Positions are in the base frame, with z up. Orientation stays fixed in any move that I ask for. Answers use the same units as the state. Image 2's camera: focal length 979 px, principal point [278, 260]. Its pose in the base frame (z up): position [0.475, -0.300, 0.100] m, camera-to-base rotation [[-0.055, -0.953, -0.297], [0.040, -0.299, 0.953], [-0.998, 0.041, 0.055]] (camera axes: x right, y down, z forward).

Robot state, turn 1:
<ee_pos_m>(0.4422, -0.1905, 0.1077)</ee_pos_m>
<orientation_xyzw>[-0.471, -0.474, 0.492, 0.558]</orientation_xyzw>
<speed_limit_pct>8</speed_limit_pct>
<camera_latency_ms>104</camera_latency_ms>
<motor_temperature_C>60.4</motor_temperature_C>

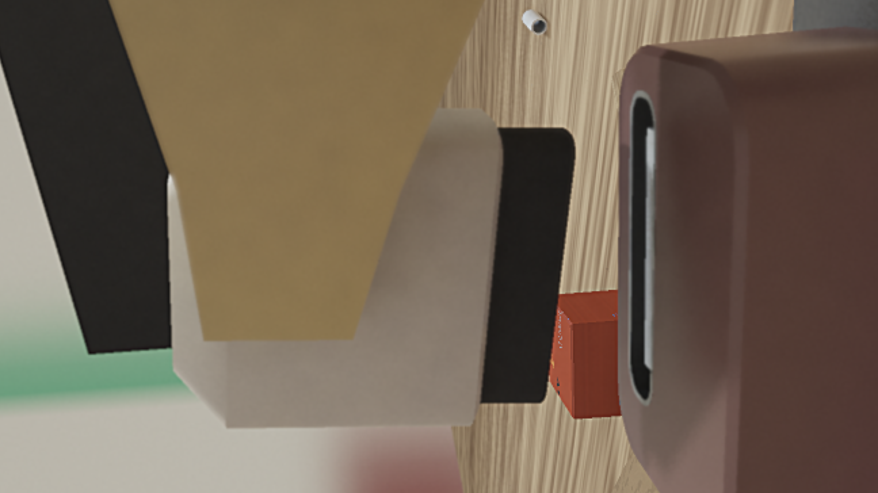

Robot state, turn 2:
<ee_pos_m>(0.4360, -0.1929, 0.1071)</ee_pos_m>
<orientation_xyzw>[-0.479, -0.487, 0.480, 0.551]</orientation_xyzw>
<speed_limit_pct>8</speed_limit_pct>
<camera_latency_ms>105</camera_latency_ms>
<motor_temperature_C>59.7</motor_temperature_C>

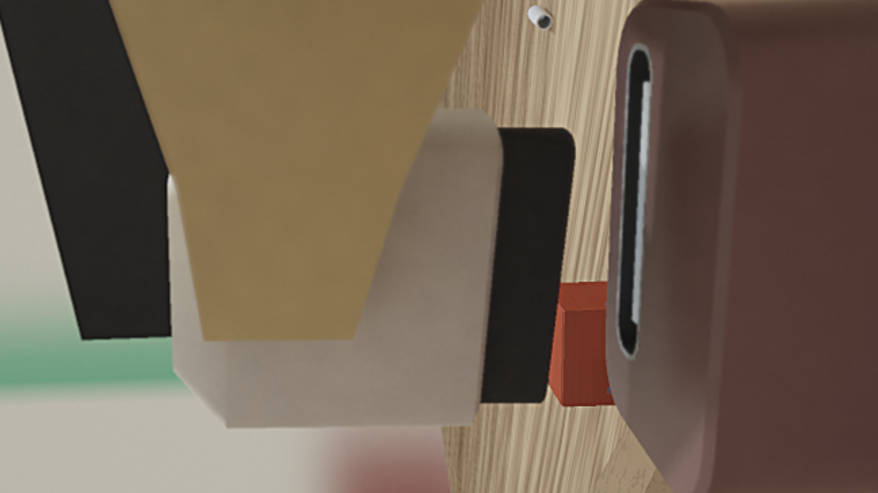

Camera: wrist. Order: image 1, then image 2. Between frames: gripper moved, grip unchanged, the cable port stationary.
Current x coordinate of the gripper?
0.4360 m
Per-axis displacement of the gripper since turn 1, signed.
(-0.0062, -0.0024, -0.0006)
